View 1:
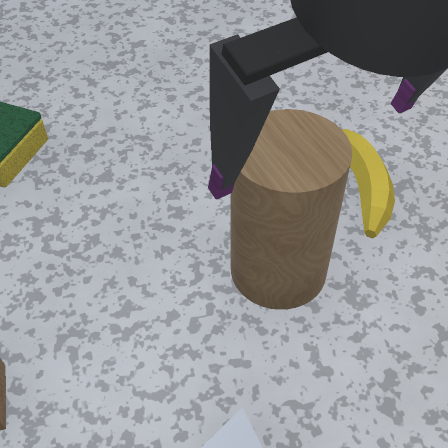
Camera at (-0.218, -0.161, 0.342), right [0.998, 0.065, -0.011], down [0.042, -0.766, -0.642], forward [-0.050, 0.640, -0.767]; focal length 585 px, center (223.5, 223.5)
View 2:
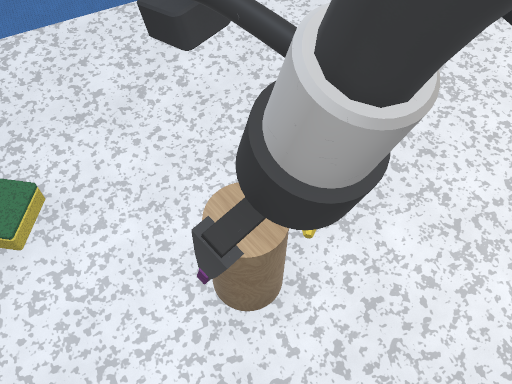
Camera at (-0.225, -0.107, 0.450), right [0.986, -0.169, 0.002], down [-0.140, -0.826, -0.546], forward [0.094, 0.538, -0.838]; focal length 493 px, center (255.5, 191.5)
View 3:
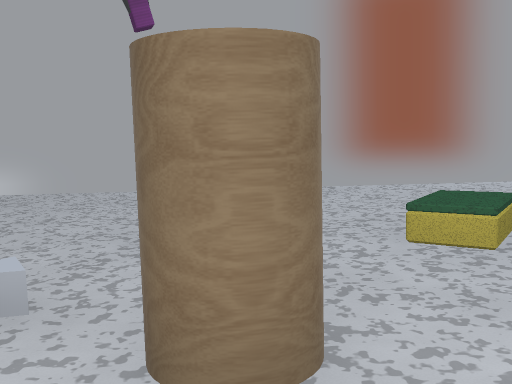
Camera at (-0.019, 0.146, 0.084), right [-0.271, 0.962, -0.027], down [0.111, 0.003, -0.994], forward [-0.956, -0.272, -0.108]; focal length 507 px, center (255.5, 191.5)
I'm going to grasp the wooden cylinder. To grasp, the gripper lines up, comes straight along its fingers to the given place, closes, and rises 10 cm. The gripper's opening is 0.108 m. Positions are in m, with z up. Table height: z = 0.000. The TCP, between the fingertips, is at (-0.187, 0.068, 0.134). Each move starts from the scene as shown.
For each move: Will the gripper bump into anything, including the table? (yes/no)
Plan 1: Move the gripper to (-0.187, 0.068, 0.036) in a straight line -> no
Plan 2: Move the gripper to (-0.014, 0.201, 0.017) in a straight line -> yes
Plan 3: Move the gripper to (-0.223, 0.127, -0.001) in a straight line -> yes
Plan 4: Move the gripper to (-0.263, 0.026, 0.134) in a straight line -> no
